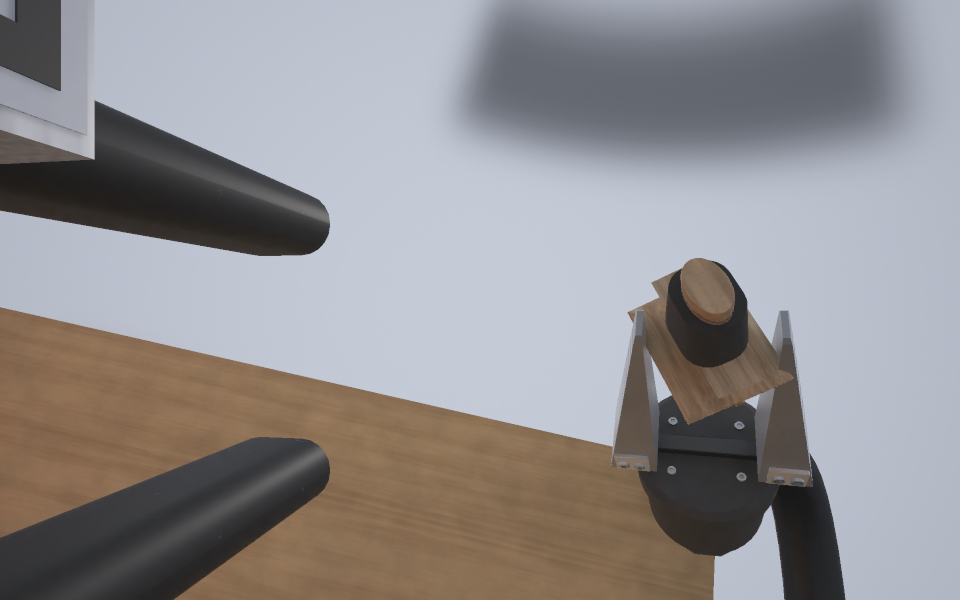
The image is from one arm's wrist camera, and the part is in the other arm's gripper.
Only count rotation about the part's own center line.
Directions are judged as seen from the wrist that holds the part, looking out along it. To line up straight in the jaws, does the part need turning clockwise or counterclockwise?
Counterclockwise
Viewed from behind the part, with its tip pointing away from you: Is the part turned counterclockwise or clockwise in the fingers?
Clockwise
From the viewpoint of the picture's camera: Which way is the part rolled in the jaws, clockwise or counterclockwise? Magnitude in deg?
Counterclockwise, 28 deg
